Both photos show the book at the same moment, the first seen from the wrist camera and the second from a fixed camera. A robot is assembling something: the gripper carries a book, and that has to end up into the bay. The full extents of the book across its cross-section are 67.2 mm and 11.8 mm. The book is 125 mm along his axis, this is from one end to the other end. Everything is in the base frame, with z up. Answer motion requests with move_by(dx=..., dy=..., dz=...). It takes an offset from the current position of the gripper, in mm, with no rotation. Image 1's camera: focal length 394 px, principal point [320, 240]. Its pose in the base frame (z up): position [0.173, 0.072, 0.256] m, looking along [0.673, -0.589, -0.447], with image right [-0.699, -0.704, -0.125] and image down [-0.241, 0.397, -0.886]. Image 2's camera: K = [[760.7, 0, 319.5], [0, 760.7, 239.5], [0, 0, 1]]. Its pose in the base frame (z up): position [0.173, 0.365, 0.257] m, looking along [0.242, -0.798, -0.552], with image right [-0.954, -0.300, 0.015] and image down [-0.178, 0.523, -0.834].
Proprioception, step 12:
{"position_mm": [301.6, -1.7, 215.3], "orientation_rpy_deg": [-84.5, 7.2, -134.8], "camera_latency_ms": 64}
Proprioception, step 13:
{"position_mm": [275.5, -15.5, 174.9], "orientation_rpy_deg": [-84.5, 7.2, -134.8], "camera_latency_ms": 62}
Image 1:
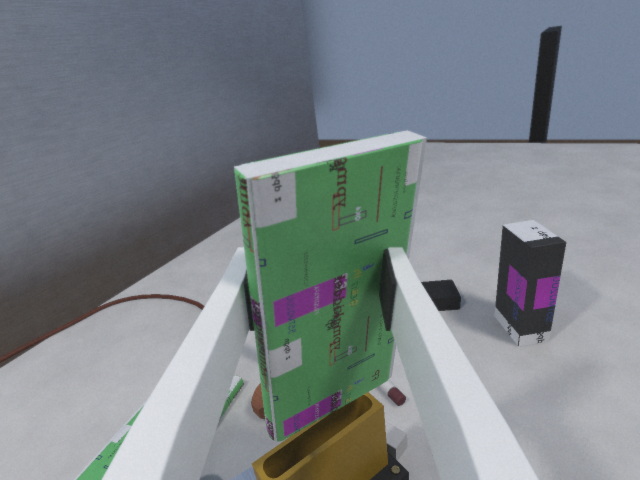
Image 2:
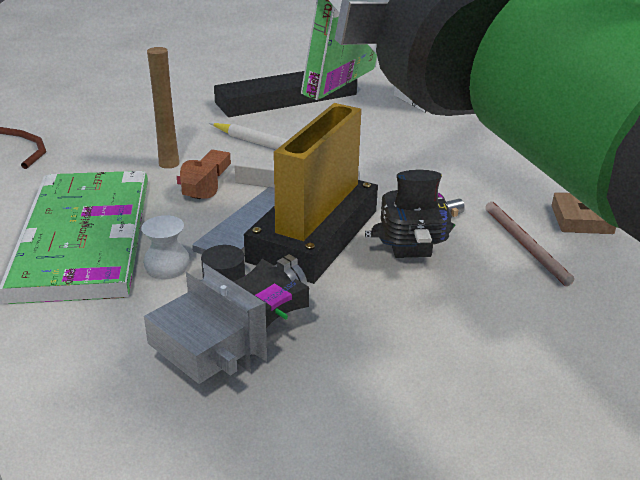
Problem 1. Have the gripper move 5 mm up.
move_by(dx=0.0, dy=0.0, dz=5.0)
